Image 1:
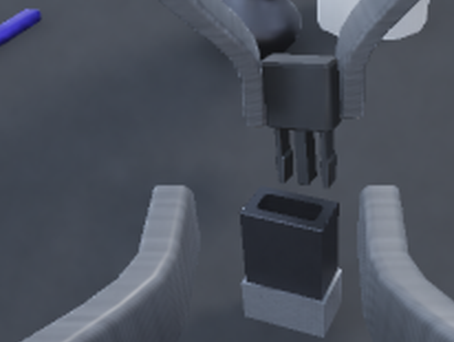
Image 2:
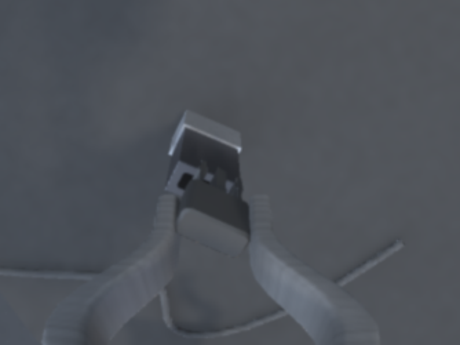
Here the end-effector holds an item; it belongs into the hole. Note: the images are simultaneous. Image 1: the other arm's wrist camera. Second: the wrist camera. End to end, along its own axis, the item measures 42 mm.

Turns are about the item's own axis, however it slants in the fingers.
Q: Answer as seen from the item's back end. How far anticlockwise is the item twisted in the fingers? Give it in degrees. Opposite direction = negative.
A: -28
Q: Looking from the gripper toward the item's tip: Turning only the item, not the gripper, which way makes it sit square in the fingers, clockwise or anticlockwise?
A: Anticlockwise
